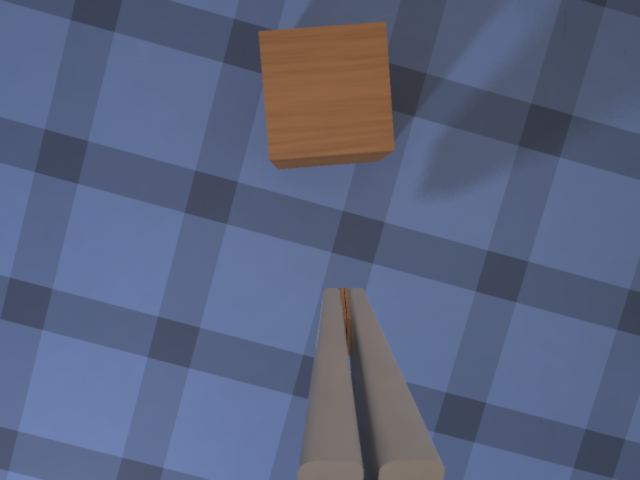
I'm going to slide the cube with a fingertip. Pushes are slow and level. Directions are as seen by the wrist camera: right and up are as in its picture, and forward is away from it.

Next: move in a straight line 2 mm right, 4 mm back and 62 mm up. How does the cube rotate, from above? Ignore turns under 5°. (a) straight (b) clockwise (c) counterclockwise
c

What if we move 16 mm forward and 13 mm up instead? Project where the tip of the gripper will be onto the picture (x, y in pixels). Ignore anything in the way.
(341, 262)
